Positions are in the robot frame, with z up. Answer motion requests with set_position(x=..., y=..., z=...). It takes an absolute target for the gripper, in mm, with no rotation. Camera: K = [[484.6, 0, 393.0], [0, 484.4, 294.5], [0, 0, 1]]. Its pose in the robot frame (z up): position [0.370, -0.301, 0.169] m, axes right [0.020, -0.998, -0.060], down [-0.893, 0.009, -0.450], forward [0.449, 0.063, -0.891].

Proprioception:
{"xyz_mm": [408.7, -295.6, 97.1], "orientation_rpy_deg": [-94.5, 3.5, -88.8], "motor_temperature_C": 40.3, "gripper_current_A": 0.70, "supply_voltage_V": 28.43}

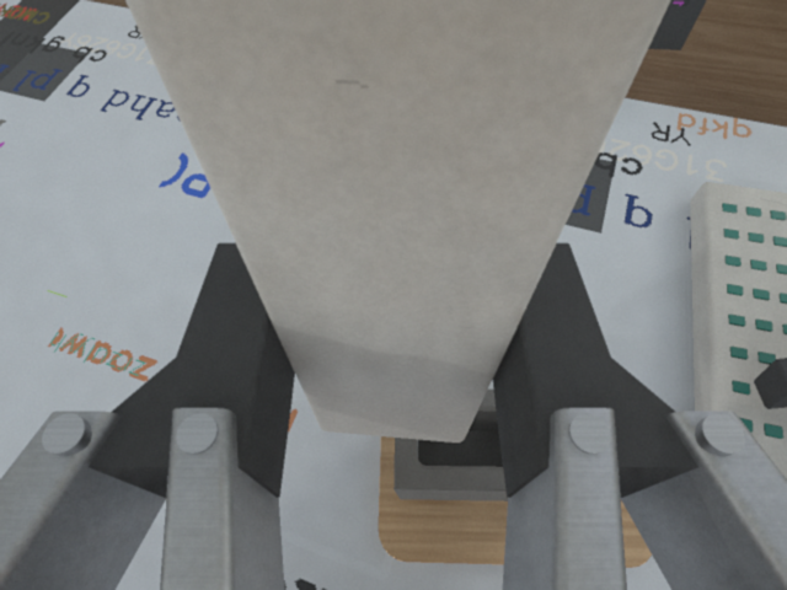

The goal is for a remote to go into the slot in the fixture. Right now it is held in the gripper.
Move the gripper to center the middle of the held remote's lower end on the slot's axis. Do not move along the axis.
set_position(x=406.2, y=-318.4, z=97.1)
